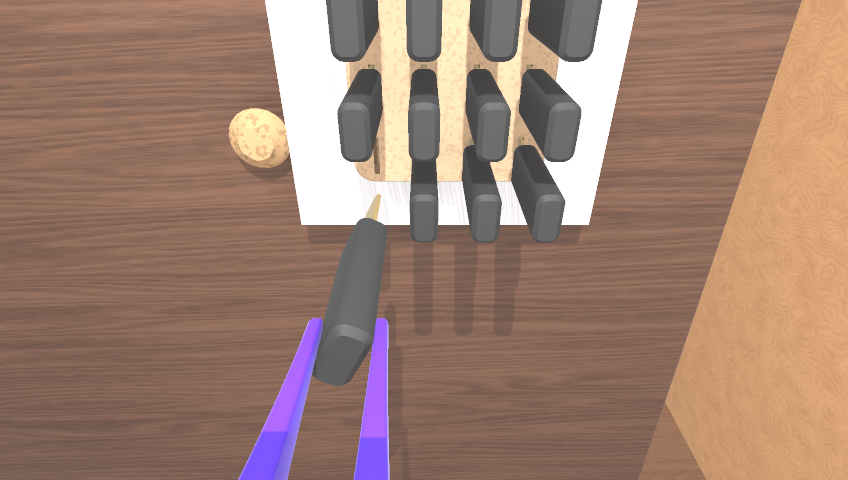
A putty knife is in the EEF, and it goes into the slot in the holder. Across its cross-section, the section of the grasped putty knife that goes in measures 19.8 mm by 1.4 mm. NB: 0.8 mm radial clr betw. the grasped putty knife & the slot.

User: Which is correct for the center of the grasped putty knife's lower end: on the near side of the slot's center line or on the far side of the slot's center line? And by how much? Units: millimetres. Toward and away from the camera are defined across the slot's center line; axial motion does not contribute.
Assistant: 3.6 mm to the near side
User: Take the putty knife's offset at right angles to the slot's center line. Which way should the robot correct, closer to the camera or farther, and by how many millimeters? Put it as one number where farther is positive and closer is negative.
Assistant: +3.6 mm
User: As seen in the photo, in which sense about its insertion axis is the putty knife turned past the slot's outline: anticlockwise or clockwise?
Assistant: clockwise
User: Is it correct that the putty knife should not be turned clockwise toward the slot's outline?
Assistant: Yes
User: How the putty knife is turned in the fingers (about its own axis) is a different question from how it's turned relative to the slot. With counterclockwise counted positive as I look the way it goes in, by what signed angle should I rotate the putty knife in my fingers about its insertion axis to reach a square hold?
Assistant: 26.9°
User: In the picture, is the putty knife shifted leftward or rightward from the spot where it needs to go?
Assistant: It's shifted rightward.
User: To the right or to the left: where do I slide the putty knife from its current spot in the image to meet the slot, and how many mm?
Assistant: To the left, 2.8 mm
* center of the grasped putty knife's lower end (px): (371, 204)
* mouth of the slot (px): (376, 156)
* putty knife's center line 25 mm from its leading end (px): (365, 234)
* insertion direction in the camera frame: [0.00, -0.53, 0.85]
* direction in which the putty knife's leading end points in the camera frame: [0.00, -0.53, 0.85]
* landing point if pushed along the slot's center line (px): (382, 151)
